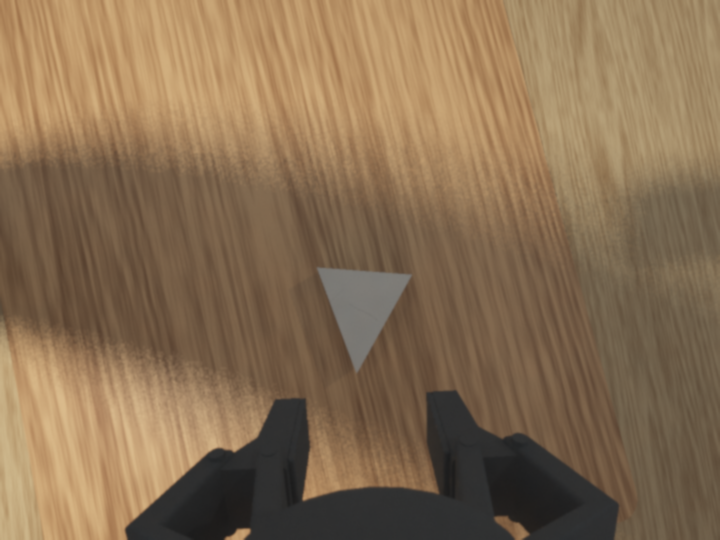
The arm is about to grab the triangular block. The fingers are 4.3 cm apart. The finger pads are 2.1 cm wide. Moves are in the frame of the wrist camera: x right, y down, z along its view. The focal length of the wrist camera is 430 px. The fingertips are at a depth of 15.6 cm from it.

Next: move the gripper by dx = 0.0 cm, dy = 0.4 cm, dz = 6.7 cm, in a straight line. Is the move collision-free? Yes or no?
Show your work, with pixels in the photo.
Path of the gripper's tip: (367, 420) to (365, 383)
Height above the table: 8.9 cm to 2.3 cm
Nothing is in the way.
Answer: Yes

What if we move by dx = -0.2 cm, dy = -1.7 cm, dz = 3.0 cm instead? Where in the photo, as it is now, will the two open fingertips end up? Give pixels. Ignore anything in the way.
(311, 359) and (410, 354)

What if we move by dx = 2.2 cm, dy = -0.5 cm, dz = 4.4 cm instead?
(367, 377) and (459, 373)

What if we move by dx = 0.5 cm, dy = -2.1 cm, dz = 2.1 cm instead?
(325, 353) and (429, 348)

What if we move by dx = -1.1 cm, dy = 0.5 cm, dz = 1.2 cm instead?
(284, 425) and (393, 420)

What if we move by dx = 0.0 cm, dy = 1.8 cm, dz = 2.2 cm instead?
(314, 447) and (418, 441)

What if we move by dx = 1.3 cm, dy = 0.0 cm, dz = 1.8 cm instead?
(345, 407) and (450, 401)

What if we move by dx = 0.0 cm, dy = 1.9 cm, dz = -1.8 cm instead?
(301, 502) and (434, 495)
